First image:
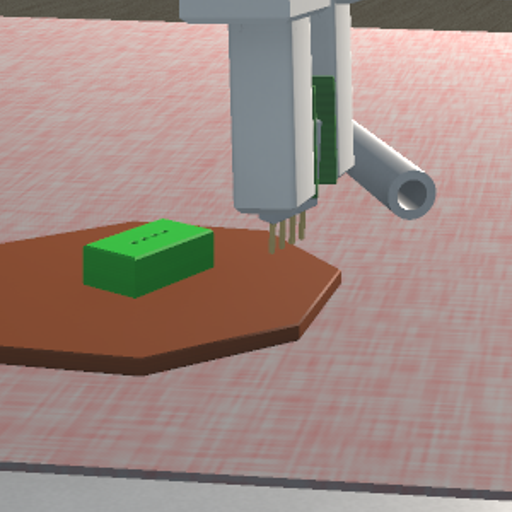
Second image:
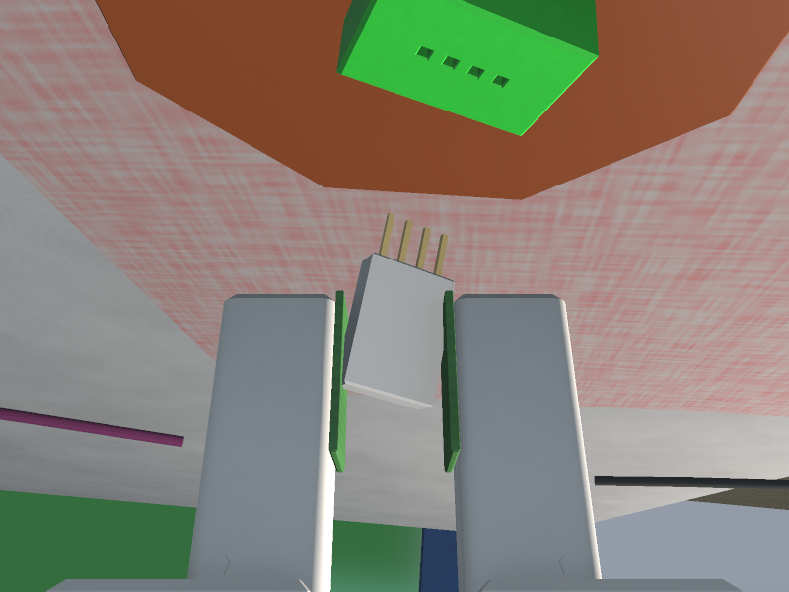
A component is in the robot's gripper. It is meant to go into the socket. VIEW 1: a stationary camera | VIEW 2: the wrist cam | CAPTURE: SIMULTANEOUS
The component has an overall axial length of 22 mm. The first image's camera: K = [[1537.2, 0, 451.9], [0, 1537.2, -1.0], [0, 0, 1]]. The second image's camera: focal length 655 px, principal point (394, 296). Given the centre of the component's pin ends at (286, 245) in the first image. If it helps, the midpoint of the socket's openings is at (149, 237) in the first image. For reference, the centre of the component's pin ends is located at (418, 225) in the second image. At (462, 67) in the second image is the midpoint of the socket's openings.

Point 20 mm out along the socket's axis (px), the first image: (147, 126)
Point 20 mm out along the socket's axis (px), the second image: (453, 266)
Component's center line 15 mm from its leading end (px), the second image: (395, 338)
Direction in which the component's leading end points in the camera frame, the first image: [-0.07, 0.96, 0.28]
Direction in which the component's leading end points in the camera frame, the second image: [0.19, -0.92, 0.33]
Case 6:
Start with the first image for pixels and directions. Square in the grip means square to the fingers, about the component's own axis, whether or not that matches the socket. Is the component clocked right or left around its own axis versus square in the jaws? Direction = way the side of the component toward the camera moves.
Left
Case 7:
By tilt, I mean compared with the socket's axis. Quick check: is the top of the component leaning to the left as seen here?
No.
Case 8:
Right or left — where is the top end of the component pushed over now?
It is pushed over to the right.
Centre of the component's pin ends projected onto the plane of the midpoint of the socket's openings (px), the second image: (418, 216)
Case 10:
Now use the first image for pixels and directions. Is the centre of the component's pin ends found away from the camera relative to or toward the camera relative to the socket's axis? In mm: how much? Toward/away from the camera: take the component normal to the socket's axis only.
Toward, 11.4 mm
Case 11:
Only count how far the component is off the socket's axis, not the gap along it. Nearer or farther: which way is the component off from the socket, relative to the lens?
Nearer
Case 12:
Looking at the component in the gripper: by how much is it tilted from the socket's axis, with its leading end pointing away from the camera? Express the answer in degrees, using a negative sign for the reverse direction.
8
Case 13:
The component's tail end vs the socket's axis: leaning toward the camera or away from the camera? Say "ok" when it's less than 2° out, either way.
Toward
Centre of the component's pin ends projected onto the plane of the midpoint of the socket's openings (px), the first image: (286, 252)
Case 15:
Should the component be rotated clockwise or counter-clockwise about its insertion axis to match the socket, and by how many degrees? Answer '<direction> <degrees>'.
counter-clockwise 3
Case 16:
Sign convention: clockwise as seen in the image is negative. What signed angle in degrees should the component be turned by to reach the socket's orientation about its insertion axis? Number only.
3
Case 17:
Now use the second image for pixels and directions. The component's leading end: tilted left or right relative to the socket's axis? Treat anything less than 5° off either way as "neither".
Right
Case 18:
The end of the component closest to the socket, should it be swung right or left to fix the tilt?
It should be swung left.
